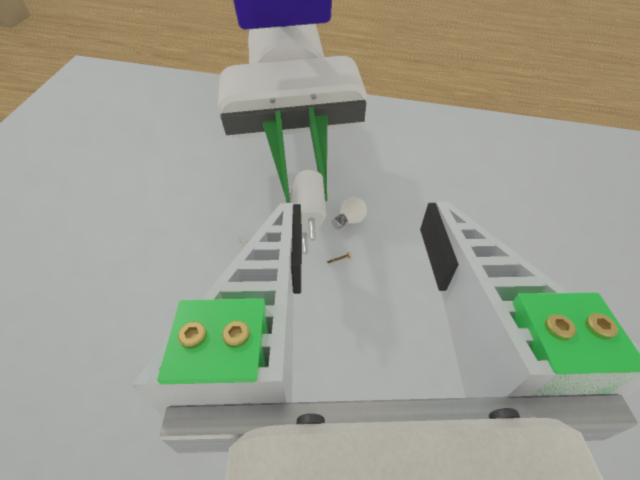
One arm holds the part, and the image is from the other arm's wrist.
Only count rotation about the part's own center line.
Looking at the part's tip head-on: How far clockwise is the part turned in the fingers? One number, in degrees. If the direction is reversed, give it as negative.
17
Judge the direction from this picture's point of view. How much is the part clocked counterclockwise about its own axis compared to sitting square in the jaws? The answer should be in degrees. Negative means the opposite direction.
-17
